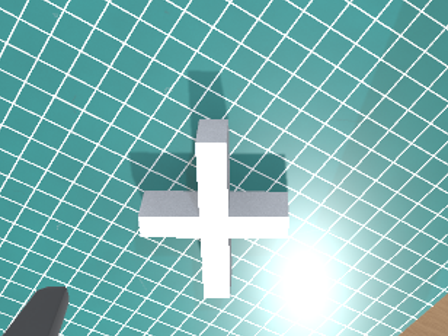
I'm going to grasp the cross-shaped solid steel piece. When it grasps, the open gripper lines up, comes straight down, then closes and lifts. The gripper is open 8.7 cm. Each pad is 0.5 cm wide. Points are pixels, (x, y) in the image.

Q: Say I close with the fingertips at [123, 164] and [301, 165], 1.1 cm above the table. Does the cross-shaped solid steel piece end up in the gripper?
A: Yes
